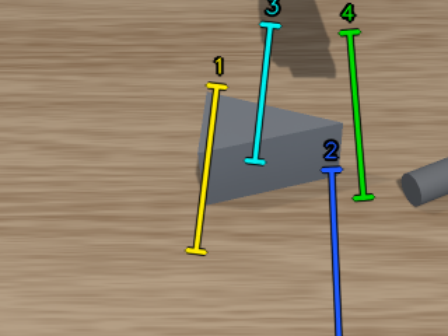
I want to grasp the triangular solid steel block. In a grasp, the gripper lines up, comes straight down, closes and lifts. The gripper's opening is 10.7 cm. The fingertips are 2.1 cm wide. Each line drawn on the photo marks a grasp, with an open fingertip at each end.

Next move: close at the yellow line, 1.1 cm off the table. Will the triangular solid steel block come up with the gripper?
Yes
